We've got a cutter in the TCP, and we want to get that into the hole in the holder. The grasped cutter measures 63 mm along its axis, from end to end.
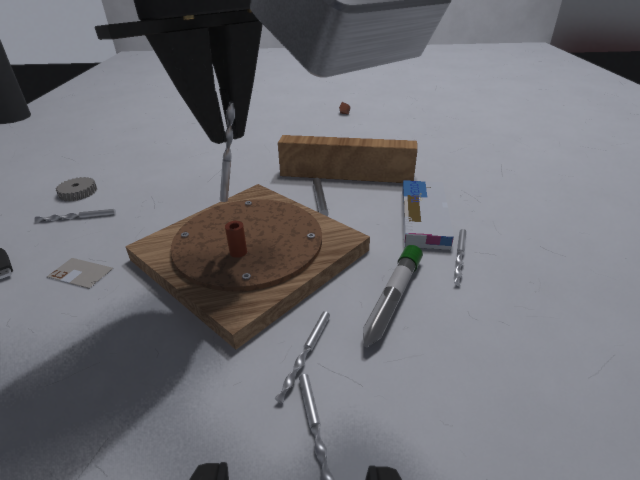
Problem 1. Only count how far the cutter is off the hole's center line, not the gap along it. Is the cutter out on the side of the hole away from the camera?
Yes
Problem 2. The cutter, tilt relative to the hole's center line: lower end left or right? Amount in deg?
left, 12.4°
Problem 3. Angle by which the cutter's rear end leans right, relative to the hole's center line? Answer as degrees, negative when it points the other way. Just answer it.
12.4
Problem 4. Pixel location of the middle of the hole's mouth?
[234, 225]
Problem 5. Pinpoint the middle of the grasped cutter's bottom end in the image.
[223, 200]
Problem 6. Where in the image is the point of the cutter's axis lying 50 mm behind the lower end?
[229, 124]
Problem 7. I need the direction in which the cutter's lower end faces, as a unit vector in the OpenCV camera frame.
[-0.19, 0.83, 0.53]
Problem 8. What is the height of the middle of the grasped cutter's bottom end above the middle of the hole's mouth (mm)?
13.7 mm
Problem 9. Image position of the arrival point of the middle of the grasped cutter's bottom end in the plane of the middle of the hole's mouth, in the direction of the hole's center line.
[226, 218]
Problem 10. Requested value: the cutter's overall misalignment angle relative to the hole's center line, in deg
12.4°
